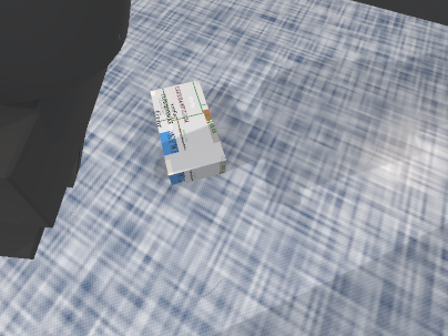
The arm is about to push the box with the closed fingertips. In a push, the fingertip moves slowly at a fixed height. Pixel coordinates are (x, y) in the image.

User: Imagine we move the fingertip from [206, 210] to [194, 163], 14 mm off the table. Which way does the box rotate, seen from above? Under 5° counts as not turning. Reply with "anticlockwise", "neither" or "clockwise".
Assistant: neither
